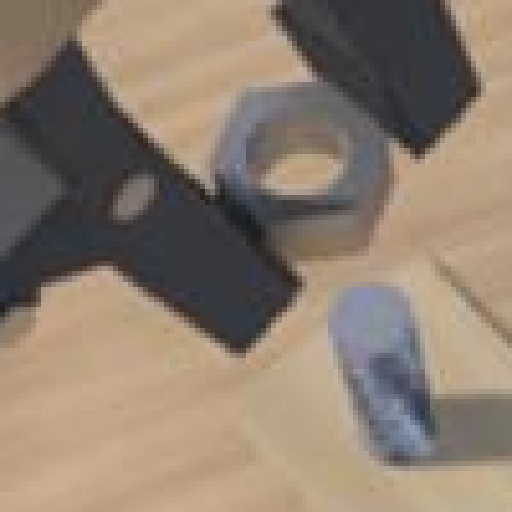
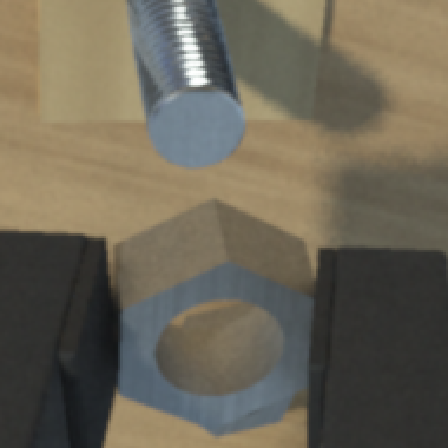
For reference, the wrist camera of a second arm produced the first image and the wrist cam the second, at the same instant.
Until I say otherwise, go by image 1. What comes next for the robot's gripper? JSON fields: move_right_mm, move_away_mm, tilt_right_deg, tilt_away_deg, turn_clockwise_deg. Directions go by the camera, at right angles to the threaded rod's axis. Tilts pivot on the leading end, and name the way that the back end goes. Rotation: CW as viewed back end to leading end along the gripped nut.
{"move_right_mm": 2.9, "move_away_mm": -0.4, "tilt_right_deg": -1, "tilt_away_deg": 0, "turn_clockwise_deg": 0}
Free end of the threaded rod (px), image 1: (369, 316)
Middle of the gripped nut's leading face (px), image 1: (309, 196)
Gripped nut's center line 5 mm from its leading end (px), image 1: (302, 169)
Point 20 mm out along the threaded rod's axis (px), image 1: (345, 222)
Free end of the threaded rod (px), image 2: (197, 130)
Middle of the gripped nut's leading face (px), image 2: (206, 282)
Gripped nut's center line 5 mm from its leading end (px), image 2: (213, 321)
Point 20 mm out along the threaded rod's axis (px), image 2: (224, 255)
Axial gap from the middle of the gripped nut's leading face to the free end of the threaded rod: 26 mm
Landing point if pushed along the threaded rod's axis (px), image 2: (173, 116)
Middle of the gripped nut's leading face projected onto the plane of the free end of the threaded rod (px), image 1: (344, 318)
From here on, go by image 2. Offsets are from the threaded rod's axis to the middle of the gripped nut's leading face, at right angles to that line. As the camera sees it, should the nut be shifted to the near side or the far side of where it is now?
the far side
